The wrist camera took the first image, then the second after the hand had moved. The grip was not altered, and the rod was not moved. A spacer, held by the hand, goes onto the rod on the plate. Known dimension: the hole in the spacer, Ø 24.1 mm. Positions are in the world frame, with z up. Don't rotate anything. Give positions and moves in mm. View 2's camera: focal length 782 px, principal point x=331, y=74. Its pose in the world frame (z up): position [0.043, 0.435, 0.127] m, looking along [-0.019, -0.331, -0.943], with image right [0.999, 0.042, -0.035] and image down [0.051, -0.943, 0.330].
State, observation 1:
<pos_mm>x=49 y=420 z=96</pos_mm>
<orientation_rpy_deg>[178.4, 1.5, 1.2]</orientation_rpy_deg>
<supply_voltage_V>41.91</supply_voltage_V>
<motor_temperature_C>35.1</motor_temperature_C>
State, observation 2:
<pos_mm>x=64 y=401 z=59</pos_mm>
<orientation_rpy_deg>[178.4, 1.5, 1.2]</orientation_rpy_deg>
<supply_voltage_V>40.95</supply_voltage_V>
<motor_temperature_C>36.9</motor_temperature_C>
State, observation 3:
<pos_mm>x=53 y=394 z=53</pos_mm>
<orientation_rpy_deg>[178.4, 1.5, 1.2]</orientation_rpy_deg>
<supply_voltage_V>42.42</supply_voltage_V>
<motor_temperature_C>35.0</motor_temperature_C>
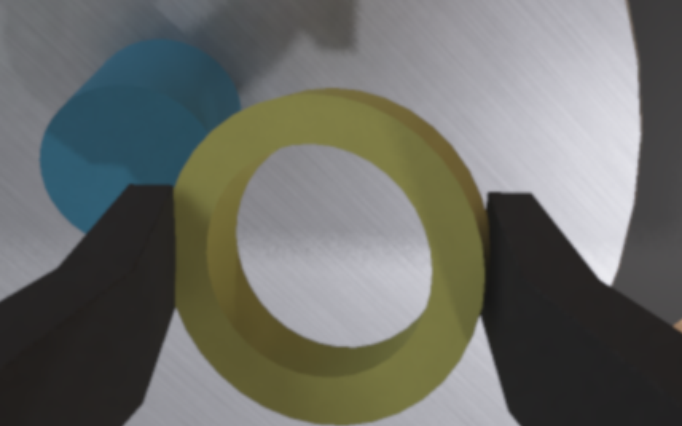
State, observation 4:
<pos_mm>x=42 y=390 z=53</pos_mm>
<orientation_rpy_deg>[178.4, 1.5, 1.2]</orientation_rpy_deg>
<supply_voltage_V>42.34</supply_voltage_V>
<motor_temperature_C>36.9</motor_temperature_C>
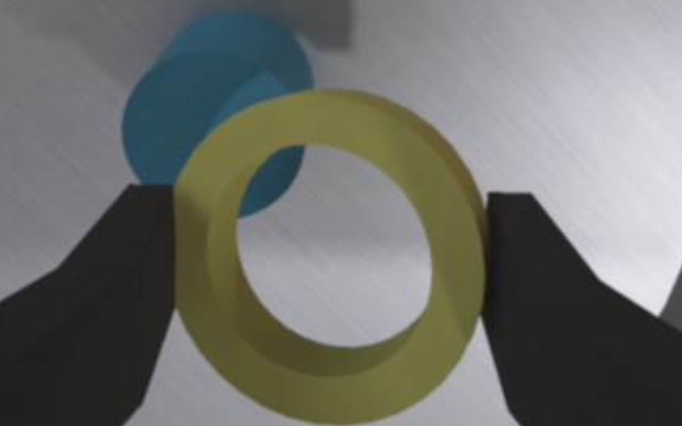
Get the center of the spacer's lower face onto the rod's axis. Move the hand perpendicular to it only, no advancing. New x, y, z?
x=26 y=396 z=53
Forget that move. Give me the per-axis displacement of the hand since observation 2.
x=-22 y=-11 z=-6
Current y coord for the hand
390
